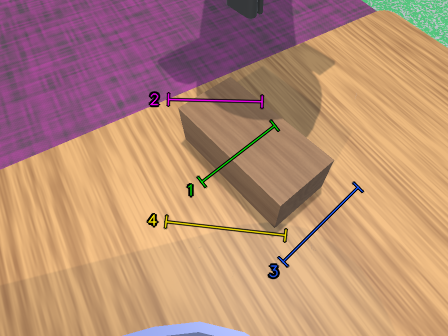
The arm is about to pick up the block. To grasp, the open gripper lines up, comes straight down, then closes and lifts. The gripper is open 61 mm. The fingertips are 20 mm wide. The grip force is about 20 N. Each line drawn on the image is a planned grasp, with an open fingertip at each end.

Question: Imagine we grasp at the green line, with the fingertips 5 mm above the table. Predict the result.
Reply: It's held firmly, and lifts cleanly.
